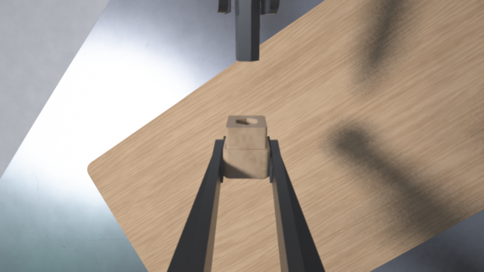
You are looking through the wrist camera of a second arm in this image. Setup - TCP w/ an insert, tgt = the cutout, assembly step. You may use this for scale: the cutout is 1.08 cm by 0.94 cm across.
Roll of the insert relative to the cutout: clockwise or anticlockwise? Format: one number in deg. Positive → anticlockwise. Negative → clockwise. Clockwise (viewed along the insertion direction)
15

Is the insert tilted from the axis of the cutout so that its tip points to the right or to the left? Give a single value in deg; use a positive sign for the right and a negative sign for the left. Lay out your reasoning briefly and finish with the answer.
Tip at (247, 60)
20 mm back along its center line: (247, 9)
If it were straight, that would be at (247, 9)
The difference has a component of 0.2 px to the left
At about 2.45 px/mm, that's 0.2 / 2.45 = 0.1 mm
Its rear end leans asin(0.1 / 20) = 0° that way
Answer: 0

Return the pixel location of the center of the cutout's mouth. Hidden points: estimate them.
(246, 121)

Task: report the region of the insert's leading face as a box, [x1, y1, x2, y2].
[236, 58, 258, 61]

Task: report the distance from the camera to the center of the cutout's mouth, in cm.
12.1 cm

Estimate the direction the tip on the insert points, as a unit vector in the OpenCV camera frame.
[0.01, 0.92, 0.39]

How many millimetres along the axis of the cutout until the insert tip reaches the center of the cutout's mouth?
26.4 mm

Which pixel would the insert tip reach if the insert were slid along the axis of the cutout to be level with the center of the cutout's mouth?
(247, 118)
